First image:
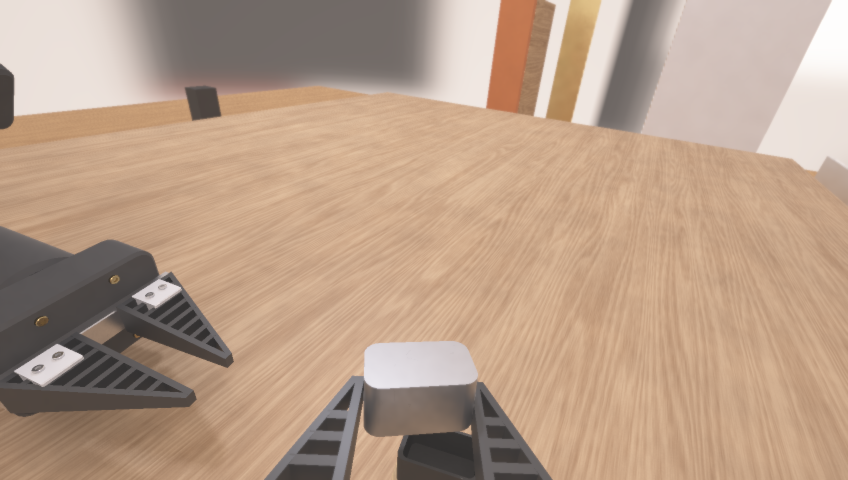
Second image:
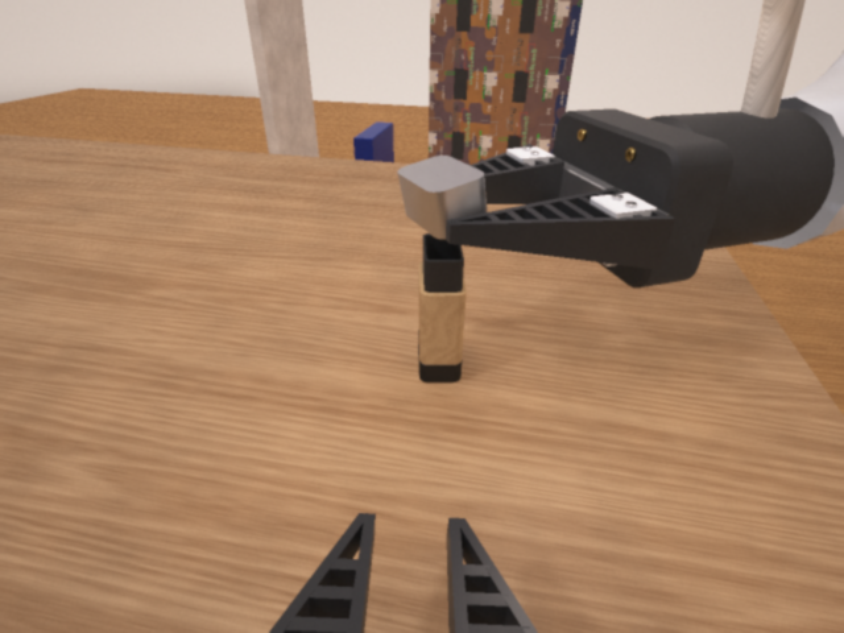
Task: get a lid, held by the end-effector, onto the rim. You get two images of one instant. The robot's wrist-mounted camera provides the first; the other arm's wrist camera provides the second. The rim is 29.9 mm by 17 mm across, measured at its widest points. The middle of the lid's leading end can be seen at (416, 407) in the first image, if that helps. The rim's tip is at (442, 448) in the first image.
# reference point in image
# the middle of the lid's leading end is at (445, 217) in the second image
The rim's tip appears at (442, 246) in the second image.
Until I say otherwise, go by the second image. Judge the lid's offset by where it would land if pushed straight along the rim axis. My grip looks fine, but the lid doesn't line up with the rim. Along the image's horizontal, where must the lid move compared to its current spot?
To the left of it.
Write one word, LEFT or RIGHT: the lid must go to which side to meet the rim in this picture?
LEFT
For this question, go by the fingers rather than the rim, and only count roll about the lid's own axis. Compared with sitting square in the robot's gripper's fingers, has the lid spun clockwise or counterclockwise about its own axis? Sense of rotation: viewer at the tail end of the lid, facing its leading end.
counterclockwise
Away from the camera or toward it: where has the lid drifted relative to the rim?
Toward it
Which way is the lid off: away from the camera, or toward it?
toward
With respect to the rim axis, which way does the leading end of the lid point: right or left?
right
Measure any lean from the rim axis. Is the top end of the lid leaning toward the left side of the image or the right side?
Left side
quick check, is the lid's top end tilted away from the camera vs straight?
no
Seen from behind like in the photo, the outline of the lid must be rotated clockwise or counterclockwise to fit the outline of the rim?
clockwise
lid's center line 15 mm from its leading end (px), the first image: (419, 371)
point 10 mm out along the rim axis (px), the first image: (444, 430)
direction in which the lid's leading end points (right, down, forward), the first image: [-0.07, 0.95, 0.32]
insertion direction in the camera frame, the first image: [-0.07, 0.87, 0.49]
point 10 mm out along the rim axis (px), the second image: (443, 225)
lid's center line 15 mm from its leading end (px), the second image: (440, 181)
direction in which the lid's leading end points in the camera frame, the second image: [0.16, 0.78, 0.60]
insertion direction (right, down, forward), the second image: [-0.01, 0.83, 0.56]
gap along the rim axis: 1.78 cm
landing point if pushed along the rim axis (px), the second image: (444, 257)
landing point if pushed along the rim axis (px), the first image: (413, 439)
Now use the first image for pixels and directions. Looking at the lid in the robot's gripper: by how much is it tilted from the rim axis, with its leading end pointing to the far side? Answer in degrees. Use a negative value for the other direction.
-11
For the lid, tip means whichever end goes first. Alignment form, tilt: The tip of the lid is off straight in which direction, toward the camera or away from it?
The tip is off straight by 11° toward the camera.
